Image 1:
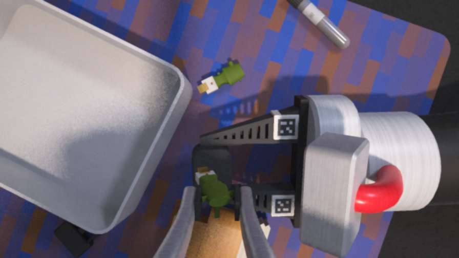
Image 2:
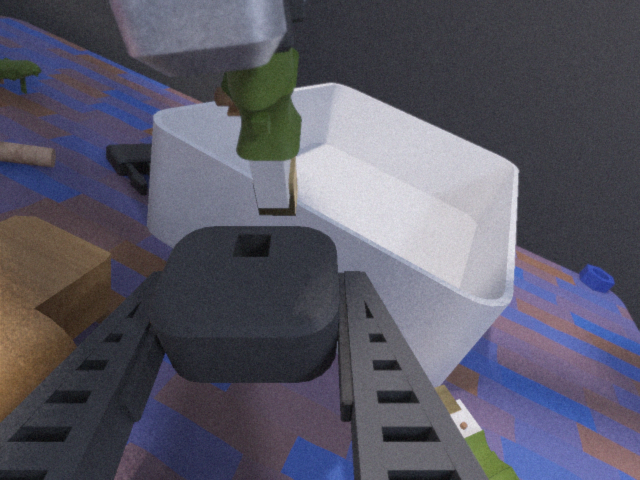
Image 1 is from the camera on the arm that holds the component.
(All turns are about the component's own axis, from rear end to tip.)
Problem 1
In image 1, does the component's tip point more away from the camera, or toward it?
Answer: Away

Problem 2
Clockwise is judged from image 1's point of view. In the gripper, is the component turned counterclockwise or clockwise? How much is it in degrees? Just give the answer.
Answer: 0°
